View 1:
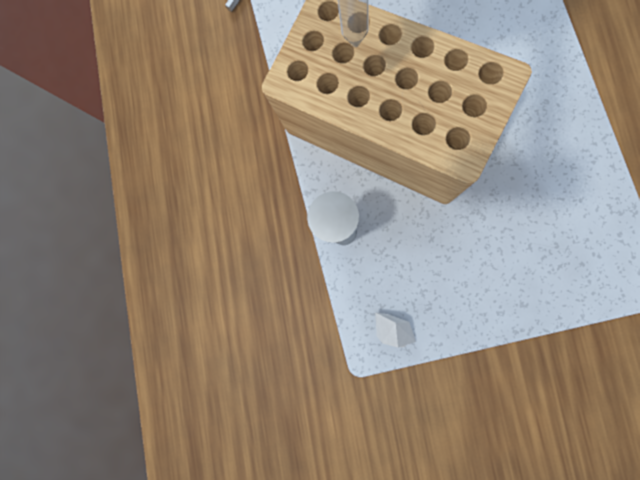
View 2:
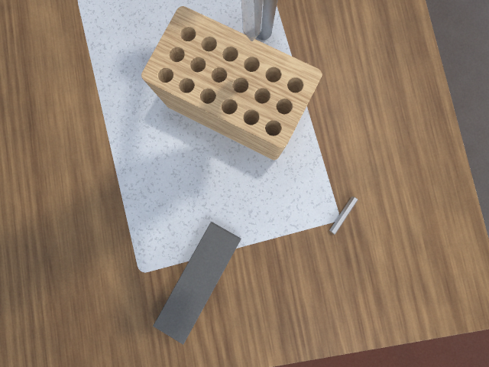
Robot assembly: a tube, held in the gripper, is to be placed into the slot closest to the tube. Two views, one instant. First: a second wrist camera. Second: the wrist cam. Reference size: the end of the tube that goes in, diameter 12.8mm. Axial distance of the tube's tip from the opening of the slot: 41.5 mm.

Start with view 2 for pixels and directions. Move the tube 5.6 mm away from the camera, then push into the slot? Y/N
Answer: Yes. It's already straight, so go ahead.
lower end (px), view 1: (355, 44)
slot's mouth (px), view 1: (358, 96)
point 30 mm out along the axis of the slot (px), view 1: (356, 68)
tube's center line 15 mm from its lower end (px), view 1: (354, 23)
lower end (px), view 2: (251, 39)
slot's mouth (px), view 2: (251, 64)
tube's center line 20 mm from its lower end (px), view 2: (252, 18)
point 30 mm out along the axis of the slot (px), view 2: (251, 42)
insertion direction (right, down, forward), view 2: [0.03, 0.08, 1.00]
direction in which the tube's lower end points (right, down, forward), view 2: [0.03, 0.08, 1.00]
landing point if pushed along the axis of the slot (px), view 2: (251, 70)
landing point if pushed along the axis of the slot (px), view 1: (358, 87)
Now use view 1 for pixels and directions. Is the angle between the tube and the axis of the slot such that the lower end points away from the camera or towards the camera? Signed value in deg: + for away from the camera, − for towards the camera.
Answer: 0
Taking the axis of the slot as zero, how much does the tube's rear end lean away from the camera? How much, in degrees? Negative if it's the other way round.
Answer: 0
